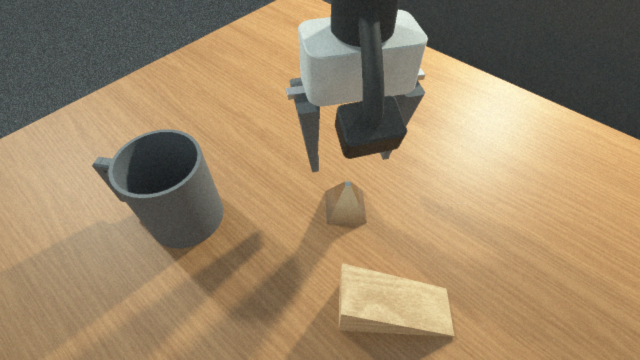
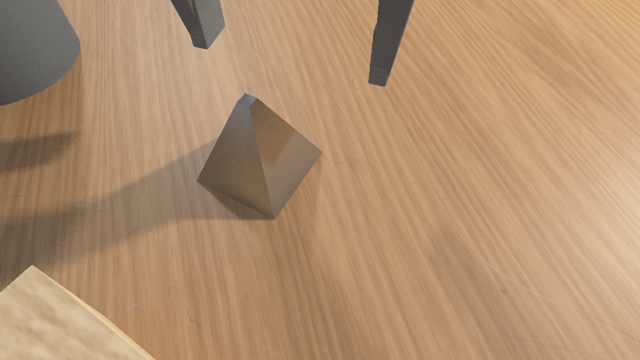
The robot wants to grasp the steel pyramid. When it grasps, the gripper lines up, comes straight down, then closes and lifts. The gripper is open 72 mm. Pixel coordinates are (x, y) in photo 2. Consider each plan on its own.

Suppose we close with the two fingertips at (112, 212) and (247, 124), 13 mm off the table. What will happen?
A finger hits the steel pyramid on the way in.

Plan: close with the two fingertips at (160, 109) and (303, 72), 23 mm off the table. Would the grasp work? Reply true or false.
false
